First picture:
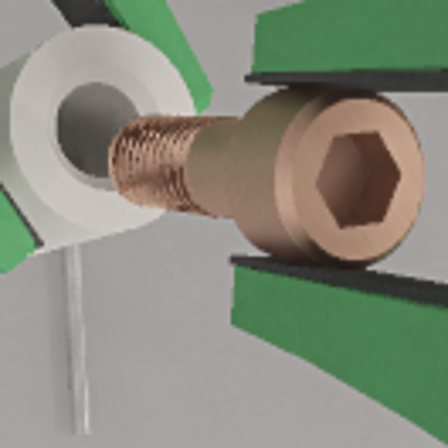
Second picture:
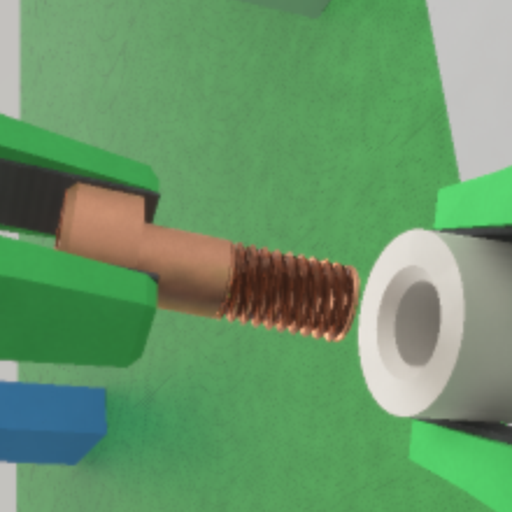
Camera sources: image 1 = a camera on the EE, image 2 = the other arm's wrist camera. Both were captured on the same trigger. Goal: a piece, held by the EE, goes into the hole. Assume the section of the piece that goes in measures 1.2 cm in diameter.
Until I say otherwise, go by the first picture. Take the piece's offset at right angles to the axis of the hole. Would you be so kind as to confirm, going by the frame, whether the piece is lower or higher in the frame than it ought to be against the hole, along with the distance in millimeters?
Lower, 6 mm
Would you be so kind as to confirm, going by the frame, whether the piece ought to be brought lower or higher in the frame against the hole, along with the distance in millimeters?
Higher, 6 mm
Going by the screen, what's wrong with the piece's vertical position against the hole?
It's low
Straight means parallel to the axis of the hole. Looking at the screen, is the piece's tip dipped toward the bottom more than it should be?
No
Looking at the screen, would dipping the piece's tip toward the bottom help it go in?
Yes
